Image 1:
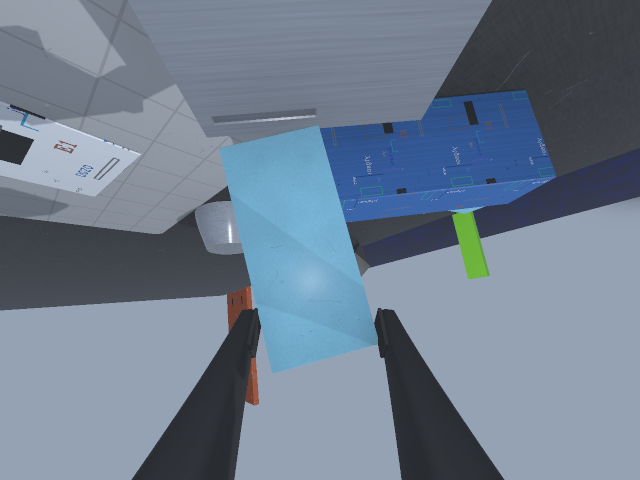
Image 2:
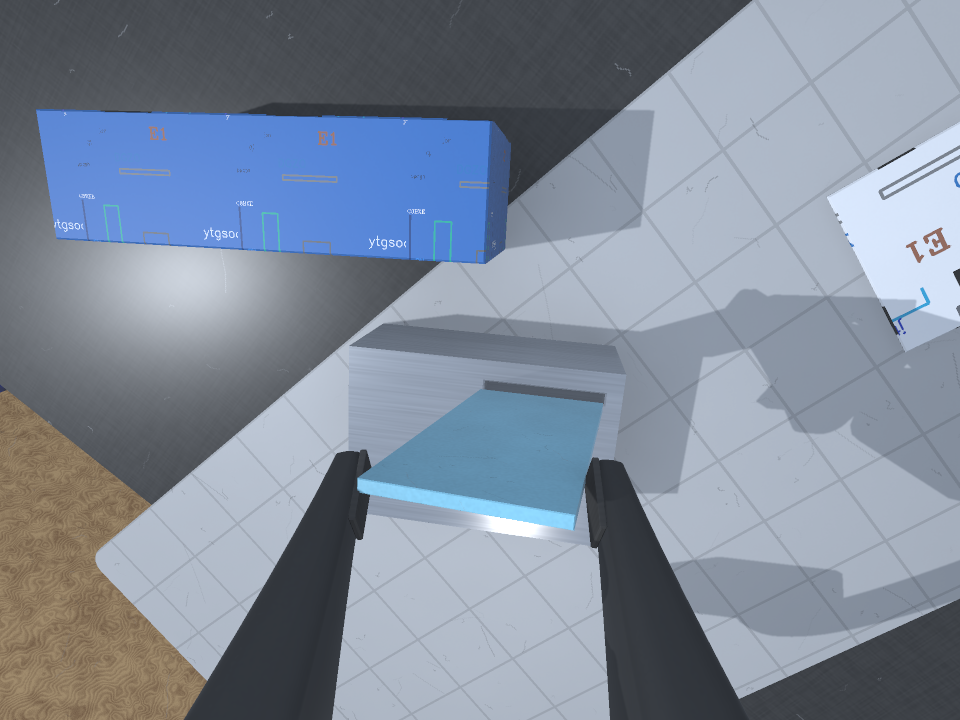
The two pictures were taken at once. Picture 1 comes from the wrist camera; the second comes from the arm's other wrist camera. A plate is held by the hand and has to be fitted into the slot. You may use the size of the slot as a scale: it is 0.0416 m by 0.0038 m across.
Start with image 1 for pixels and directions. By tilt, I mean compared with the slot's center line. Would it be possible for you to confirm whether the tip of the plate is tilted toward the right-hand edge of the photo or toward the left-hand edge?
It is tilted toward the left-hand edge.

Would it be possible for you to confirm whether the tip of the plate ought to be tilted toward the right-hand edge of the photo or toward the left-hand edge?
It ought to be tilted toward the right-hand edge.

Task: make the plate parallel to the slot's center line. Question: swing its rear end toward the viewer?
yes

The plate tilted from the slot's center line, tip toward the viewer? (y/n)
yes

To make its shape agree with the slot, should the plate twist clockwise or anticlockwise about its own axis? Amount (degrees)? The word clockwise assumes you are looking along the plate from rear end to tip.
clockwise, 2°
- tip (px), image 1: (269, 138)
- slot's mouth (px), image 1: (264, 116)
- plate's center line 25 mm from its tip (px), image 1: (284, 196)
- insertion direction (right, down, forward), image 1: [-0.13, -0.97, 0.21]
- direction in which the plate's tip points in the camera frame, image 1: [-0.26, -0.96, 0.09]
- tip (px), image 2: (539, 400)
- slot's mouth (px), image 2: (543, 392)
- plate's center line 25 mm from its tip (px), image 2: (525, 418)
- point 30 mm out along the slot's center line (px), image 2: (540, 425)
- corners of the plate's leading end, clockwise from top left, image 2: (480, 388), (603, 403), (602, 411), (480, 397)
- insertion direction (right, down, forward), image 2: [0.15, -0.26, 0.95]
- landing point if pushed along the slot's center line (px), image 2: (540, 391)
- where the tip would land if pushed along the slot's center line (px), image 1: (267, 117)

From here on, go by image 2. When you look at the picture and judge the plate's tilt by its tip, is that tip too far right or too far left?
The tip is too far right.

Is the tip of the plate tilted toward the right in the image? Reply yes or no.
yes

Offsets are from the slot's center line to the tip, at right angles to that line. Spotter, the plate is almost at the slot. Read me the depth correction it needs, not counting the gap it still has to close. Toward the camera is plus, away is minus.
-0.6 mm

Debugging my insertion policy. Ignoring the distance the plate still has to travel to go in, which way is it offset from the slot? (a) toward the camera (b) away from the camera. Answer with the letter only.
a
